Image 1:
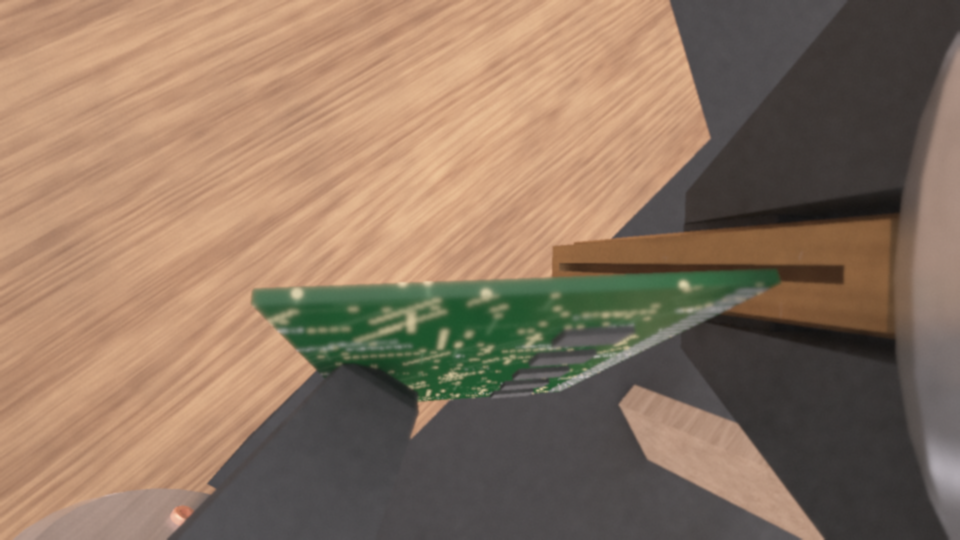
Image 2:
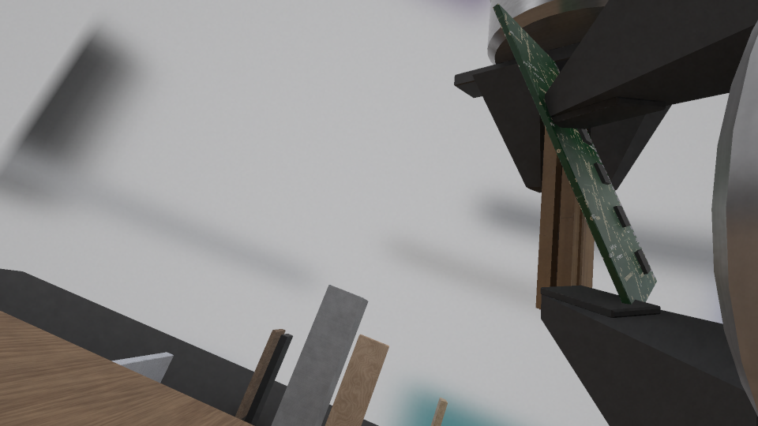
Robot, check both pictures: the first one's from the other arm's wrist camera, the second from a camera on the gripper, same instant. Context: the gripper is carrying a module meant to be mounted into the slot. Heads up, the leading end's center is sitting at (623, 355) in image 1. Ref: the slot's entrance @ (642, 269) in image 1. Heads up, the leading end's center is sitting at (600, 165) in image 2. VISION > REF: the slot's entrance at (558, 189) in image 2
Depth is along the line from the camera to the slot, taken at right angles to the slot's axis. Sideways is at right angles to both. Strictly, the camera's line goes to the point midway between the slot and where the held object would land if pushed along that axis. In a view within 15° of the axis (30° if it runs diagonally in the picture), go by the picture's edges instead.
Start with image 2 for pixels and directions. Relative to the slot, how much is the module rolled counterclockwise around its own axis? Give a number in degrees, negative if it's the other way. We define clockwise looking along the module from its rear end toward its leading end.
+23
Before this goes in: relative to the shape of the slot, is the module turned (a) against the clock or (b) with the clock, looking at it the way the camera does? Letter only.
a
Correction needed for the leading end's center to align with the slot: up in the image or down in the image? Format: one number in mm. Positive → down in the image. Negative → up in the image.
+14.1
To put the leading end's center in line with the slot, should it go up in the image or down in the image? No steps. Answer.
Down
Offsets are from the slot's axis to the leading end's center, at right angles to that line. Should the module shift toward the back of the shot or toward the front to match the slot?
Toward the back
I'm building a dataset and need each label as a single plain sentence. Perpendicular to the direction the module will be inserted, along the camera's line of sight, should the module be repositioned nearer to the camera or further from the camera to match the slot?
It should be repositioned further from the camera.
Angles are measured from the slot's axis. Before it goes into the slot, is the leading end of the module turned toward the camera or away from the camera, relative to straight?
away
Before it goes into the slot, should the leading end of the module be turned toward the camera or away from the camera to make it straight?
toward
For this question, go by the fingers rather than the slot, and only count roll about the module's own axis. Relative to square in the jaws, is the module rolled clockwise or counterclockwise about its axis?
Counterclockwise
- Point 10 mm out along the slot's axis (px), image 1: (597, 268)
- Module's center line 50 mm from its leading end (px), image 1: (342, 373)
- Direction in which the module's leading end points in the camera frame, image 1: [0.99, -0.03, 0.16]
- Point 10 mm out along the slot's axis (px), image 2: (548, 185)
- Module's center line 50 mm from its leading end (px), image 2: (560, 147)
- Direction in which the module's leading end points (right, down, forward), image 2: [0.64, -0.01, 0.77]
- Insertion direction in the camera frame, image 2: [0.68, 0.09, 0.73]
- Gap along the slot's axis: 7.9 mm
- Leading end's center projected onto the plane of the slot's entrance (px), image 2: (605, 169)
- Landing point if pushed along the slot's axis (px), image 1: (661, 354)
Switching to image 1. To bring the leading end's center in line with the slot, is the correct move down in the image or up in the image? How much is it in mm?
Up, 16.5 mm
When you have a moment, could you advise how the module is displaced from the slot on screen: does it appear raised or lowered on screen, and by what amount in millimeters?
Lowered, 16.5 mm
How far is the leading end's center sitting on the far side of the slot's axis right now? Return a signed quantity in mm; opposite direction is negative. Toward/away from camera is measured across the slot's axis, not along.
-5.3
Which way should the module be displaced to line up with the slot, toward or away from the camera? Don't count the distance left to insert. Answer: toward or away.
away
